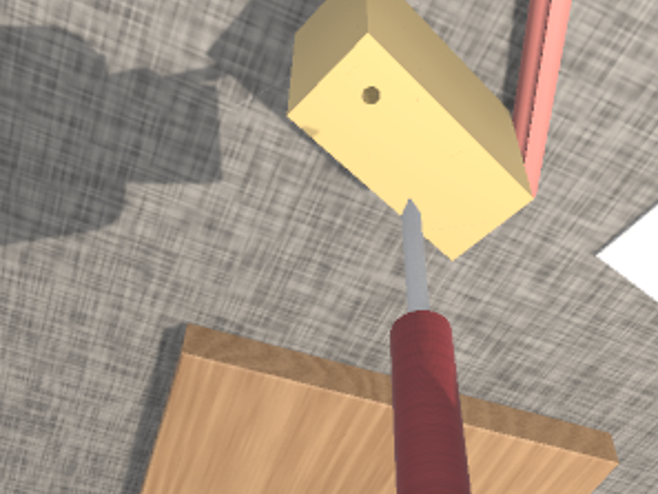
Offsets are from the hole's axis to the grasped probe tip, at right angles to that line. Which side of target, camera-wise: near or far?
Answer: Far.
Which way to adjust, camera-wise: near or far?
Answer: Near.
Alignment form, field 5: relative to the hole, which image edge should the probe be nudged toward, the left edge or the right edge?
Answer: Left edge
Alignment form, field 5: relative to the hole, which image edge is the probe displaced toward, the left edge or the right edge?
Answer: Right edge
